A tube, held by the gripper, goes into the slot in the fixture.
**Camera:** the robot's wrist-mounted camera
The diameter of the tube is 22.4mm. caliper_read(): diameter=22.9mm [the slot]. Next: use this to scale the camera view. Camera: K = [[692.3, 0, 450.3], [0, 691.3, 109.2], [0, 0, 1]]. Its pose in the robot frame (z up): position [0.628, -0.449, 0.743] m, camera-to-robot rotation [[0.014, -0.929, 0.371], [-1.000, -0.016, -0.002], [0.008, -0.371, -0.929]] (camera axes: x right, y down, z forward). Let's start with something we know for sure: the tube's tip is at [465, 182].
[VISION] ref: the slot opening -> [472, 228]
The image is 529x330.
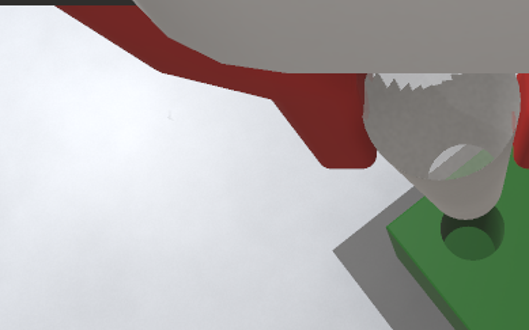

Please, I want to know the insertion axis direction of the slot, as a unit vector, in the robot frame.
[0.00, 0.00, -1.00]
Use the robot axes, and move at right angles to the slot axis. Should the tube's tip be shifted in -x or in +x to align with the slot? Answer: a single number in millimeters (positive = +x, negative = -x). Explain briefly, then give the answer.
Move right ≈ 3.8 mm, along [0.01, -1.00, 0.00]
Move down in the image ≈ 4.2 mm, along [-1.00, -0.01, 0.00]
x: 3.8 × 0.01 + 4.2 × -1.0 = -4.2 mm
So: -4.2
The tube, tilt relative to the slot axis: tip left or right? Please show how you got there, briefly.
Tip at [465, 182]
50 mm back along its center line: [458, 159]
If it were straight, that would be at [471, 122]
The difference has a component of 13.0 px left
At about 4.37 px/mm, that's 13.0 / 4.37 = 3.0 mm
Its upper end leans asin(3.0 / 50) = 3° that way, so its tip points right
So: right
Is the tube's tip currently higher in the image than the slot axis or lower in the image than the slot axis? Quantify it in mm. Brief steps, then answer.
Tip at [465, 182], slot at [472, 228]
Gap along the axis ≈ 45.0 mm
Pushed straight in, it lands at [461, 216]
Its miss has a component of 11.7 px up in the image
Scale that way ≈ 2.77 px/mm
Offset = 11.7 / 2.77 = 4.2 mm
So: 4.2 mm higher
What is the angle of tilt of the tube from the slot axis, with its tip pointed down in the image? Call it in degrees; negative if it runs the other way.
-10
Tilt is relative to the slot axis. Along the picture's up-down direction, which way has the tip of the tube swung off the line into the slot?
Upward
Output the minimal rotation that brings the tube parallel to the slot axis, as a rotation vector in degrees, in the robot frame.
[3, 10, 0]
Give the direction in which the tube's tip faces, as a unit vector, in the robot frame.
[0.17, -0.06, -0.98]
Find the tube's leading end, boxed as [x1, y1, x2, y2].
[431, 148, 499, 216]
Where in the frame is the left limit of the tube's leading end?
[431, 182]
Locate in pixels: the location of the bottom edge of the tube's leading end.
[465, 216]
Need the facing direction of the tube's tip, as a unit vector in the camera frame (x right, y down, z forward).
[0.05, 0.20, 0.98]
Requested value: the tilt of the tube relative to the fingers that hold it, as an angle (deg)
11
